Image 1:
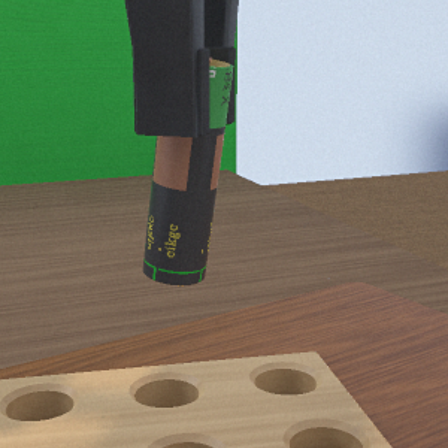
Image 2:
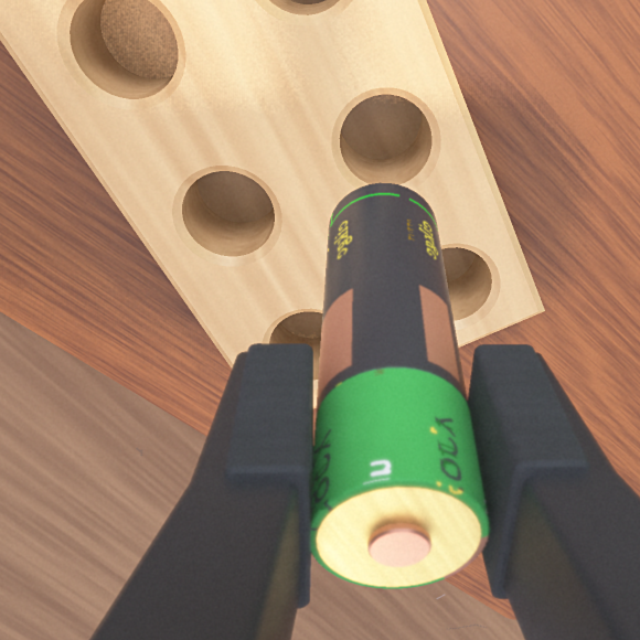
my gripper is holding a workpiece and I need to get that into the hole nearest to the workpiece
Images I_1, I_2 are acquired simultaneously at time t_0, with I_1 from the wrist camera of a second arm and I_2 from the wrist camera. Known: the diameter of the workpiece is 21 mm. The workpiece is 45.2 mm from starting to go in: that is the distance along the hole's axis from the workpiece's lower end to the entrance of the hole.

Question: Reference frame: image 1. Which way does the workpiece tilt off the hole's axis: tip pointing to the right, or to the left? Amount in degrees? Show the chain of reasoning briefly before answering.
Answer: Tip at (173,273)
30 mm back along its center line: (184,187)
If it were straight, that would be at (172,185)
The difference has a component of 11.6 px to the right
At about 3.12 px/mm, that's 11.6 / 3.12 = 3.7 mm
Its back end leans asin(3.7 / 30) = 7° that way, so its tip points to the left
Final answer: left, 7 degrees
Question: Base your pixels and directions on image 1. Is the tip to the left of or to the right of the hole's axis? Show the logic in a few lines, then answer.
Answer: Tip at (173,273), hole at (166,389)
Gap along the axis ≈ 45.2 mm
Pushed straight in, it lands at (176,395)
Its miss has a component of 9.0 px to the right
Scale that way ≈ 2.83 px/mm
Offset = 9.0 / 2.83 = 3.2 mm
Final answer: right
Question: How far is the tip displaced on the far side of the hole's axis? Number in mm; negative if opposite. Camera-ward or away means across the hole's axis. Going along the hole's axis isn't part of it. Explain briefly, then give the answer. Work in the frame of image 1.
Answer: Image 1: tip at (173,273), hole at (166,389)
Image 2: tip at (383,231), hole at (386,144)
Let g be the gap along the axis, d the offset away from image 1's camera, and s the offset to the right in image 1
s ≈ 3.2 mm
In image 1 it looks 37.8 mm out along the axis: 0.89 g + 0.46 d = 37.8
In image 2 it looks -5.0 mm across the axis (right is positive): 1.0 d + 0.04 s = -5.0
Solving: g = 45.1 mm, d = -5.1 mm
Final answer: -5.1
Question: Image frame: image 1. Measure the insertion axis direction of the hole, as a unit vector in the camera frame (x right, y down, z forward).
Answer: [0.00, 0.96, 0.27]
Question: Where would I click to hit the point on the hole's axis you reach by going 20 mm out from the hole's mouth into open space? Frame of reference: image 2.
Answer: (393,168)
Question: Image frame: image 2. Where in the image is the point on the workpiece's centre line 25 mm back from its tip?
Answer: (387,308)
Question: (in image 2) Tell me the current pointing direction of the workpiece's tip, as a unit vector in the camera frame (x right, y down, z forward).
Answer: [-0.07, -0.62, 0.78]
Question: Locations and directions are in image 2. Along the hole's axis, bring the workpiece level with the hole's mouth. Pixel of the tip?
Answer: (370,162)
